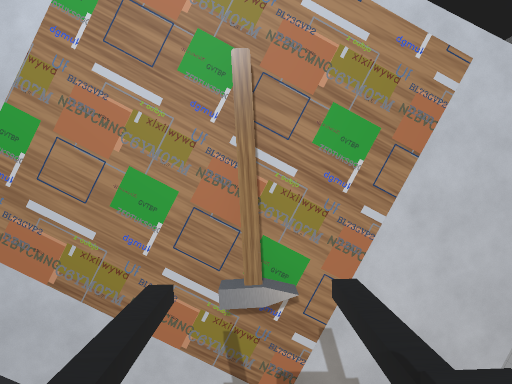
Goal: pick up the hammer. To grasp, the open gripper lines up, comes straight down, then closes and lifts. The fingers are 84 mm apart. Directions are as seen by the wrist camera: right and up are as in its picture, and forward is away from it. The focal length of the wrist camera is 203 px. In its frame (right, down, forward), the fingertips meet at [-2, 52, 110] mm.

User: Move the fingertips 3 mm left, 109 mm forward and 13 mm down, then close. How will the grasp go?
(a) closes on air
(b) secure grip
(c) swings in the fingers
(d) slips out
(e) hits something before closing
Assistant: b

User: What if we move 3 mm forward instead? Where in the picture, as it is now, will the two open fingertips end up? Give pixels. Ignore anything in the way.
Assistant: [177, 288] and [328, 283]
